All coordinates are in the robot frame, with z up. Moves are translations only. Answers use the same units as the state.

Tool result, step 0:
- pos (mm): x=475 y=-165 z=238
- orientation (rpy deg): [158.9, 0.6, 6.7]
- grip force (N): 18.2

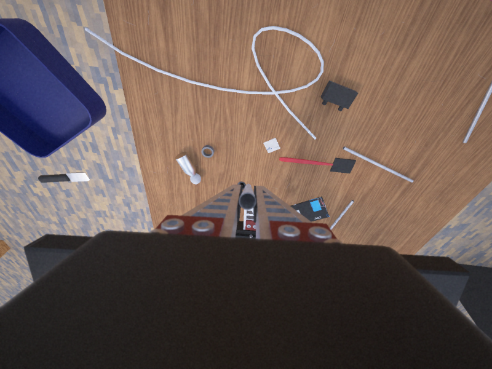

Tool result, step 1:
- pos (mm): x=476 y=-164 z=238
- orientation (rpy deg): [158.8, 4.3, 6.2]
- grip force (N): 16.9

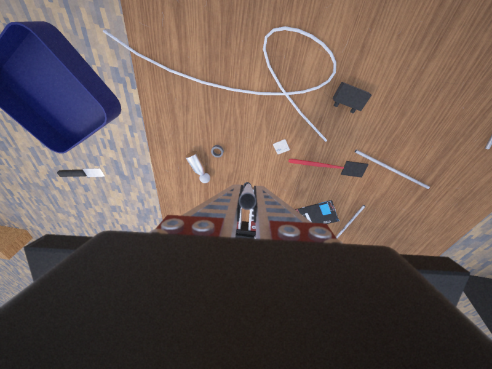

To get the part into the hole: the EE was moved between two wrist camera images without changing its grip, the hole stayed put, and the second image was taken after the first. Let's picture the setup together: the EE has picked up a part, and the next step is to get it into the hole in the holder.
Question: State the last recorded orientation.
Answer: [158.8, 4.3, 6.2]

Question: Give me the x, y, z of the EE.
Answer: x=476 y=-164 z=238
